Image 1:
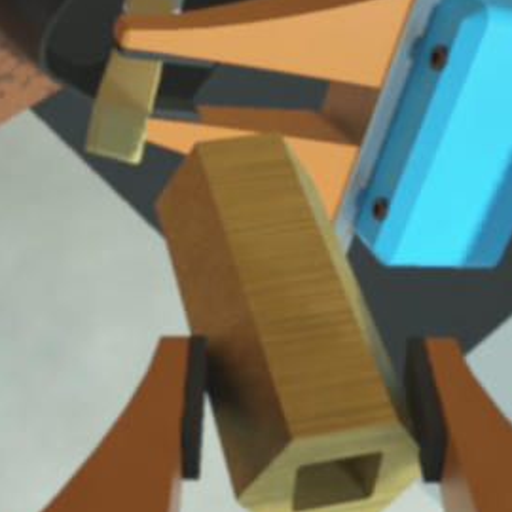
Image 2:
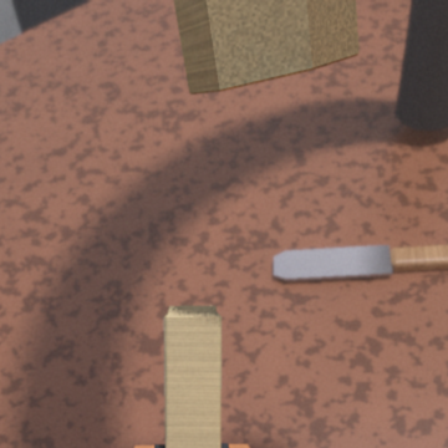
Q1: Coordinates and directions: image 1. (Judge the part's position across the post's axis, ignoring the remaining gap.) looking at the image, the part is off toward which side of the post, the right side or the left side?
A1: the right side
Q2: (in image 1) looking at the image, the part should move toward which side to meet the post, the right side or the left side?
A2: the left side
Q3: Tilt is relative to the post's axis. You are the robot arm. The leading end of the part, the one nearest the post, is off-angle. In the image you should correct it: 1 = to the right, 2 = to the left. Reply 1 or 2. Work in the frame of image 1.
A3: 1
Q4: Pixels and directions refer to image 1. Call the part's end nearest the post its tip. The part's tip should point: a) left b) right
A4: b
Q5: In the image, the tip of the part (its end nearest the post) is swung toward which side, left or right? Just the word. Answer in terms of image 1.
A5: left
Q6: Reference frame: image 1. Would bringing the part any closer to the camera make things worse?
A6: Yes
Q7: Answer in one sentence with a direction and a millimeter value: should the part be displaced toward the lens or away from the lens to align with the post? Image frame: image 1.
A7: It should be displaced 8.4 mm away from the lens.
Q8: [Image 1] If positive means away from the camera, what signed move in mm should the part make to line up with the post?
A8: +8.4 mm
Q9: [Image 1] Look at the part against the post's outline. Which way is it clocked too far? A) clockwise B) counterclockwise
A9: B
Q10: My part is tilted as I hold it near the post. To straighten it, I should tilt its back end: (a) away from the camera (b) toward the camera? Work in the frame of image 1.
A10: b
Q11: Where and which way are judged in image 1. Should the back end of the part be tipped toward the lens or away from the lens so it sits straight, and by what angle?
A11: Toward the lens, 14°
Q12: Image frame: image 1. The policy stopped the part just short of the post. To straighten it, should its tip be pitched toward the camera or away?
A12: Its tip should be pitched away from the camera.
